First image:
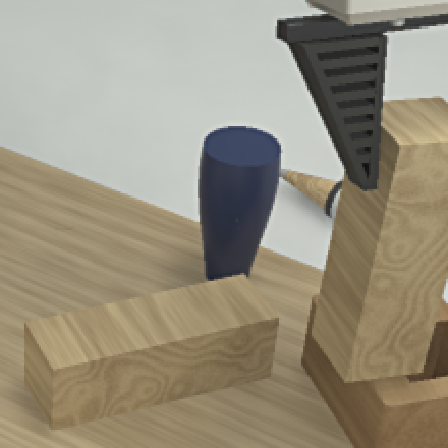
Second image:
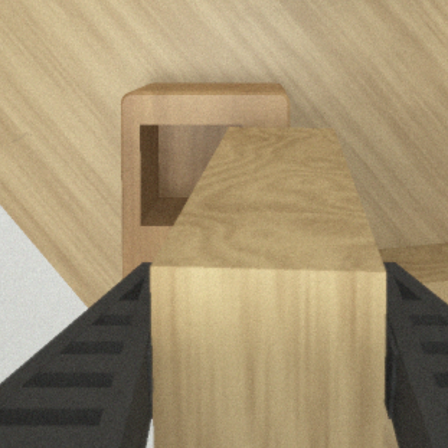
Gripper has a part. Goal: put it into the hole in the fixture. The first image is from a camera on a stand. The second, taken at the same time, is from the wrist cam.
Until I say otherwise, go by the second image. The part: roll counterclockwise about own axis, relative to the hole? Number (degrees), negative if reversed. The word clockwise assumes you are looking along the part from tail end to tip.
0
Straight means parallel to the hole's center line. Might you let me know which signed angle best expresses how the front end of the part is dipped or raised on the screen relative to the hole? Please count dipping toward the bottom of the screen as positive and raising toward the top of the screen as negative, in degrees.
-2°
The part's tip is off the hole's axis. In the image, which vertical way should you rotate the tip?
Down
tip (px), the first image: (365, 352)
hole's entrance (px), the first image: (429, 350)
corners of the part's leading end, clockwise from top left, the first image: (310, 333), (384, 325), (421, 372), (345, 382)
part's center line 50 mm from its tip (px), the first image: (393, 237)
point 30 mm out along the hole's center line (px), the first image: (445, 286)
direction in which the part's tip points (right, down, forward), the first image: [-0.06, 0.80, 0.60]
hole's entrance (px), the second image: (191, 175)
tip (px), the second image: (281, 179)
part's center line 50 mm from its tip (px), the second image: (276, 246)
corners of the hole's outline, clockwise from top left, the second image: (139, 124), (242, 124), (242, 226), (140, 225)
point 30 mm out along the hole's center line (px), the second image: (176, 204)
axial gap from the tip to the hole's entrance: 4.0 mm
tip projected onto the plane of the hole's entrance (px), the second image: (280, 175)
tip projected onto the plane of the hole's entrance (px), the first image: (363, 361)
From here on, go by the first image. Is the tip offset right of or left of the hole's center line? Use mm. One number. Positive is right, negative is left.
-22.4
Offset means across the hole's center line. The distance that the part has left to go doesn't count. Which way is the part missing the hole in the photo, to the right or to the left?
It's missing it to the left.
